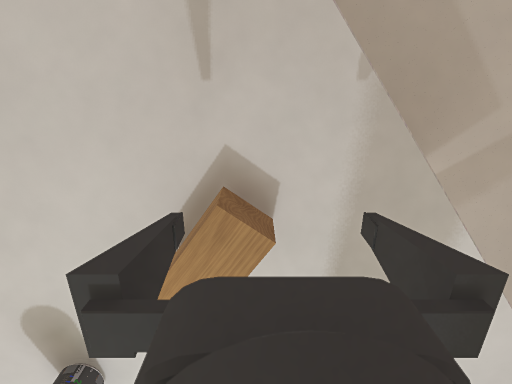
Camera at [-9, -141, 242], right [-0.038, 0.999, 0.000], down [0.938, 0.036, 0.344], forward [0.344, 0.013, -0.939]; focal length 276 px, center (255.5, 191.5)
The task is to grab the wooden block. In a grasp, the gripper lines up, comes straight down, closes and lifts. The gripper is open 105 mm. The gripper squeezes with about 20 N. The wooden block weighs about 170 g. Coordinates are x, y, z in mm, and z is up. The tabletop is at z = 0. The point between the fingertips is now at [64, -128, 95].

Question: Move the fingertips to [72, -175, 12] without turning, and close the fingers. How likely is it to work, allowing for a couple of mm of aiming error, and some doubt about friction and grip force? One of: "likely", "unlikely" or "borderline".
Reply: unlikely

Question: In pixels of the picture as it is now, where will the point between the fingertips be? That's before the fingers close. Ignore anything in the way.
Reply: [213, 187]

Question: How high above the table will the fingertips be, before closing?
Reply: 12 mm
